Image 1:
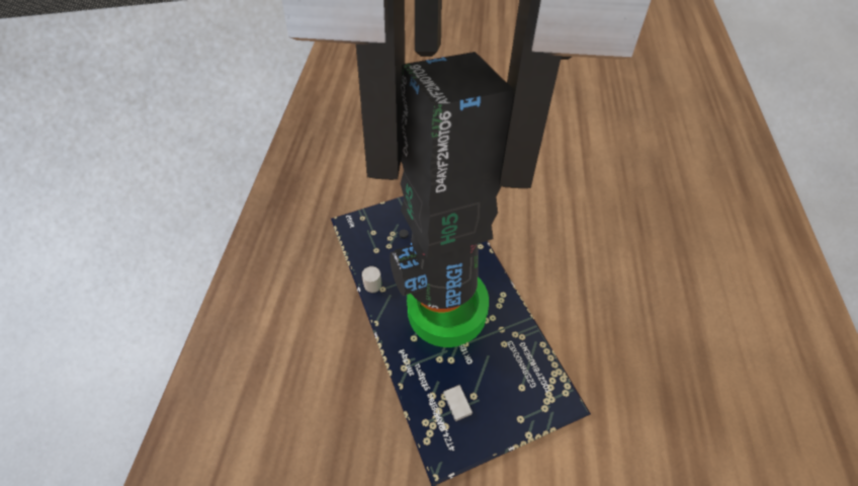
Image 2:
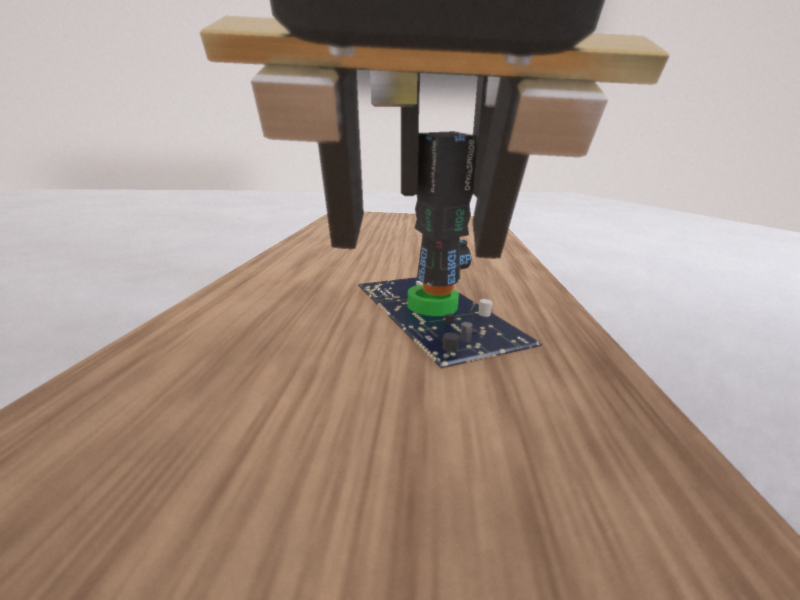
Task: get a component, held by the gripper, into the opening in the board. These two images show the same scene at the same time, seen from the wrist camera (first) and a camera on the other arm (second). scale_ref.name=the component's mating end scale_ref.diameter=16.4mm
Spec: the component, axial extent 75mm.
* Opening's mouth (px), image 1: [447, 299]
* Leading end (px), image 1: [441, 292]
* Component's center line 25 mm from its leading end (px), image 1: [444, 238]
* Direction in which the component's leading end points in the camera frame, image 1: [-0.03, 0.69, 0.73]
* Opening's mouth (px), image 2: [433, 292]
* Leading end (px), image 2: [438, 288]
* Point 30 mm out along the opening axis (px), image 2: [436, 236]
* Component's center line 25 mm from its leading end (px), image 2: [440, 243]
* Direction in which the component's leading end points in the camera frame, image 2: [0.00, 0.87, 0.49]
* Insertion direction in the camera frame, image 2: [-0.03, 0.93, 0.37]
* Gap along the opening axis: 3 mm
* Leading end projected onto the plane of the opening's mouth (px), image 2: [437, 293]
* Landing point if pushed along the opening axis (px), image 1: [440, 296]

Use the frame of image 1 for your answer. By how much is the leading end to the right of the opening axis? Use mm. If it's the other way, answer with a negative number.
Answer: -2

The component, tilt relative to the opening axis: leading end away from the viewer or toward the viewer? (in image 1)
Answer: Toward

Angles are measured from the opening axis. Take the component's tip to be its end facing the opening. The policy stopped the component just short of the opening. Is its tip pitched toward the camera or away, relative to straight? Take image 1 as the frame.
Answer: Its tip is pitched toward the camera.

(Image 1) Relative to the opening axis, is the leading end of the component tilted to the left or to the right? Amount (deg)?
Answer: Left, 1 degree

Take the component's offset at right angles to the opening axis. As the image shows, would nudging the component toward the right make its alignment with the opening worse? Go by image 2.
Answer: Yes

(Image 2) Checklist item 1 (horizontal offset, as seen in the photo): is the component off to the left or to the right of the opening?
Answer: Right
